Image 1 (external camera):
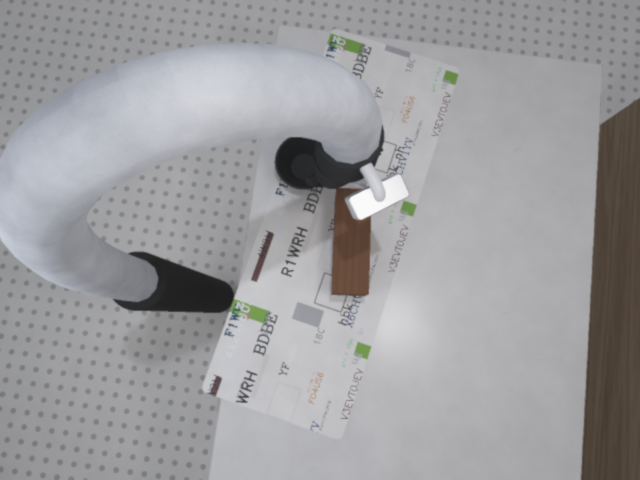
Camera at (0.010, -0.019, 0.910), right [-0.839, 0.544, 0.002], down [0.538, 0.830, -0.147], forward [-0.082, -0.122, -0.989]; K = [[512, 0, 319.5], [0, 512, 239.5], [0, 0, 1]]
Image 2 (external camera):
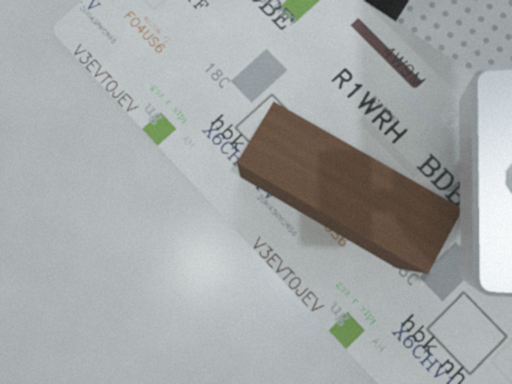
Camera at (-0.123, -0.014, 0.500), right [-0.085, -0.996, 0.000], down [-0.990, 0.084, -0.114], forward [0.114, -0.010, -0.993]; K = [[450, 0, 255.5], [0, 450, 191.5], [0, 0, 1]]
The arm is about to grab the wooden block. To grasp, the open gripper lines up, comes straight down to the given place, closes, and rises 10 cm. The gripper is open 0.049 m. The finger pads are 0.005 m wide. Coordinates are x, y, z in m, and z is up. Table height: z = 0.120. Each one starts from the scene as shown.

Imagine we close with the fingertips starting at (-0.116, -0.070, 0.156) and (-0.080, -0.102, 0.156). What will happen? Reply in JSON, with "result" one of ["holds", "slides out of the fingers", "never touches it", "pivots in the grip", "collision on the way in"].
{"result": "collision on the way in"}

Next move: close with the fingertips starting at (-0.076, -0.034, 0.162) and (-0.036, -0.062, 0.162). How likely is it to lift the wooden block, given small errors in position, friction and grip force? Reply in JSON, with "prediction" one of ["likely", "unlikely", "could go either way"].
{"prediction": "unlikely"}
